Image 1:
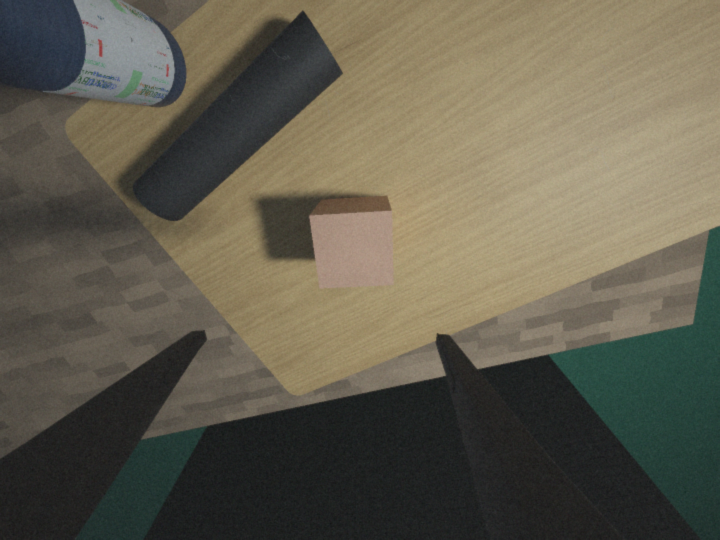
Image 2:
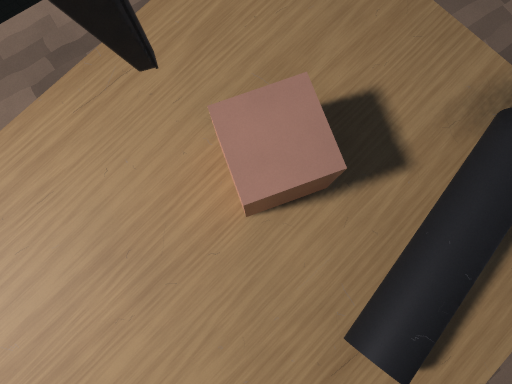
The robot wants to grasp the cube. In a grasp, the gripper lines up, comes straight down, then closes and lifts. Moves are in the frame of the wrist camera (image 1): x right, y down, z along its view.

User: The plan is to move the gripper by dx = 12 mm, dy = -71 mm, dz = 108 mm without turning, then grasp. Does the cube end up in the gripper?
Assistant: Yes

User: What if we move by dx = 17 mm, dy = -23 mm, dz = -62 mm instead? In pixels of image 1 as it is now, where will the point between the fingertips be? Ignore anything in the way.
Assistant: [363, 287]

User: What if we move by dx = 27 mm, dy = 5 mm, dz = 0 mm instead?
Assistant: [387, 347]

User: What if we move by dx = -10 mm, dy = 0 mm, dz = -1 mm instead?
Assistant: [294, 337]

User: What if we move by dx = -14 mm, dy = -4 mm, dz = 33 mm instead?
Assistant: [300, 314]

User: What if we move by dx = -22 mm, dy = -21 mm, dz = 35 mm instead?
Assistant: [287, 280]

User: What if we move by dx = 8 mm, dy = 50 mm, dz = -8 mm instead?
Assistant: [337, 475]

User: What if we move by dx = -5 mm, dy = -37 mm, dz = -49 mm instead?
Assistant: [268, 227]

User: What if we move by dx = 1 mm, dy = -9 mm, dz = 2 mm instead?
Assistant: [323, 313]
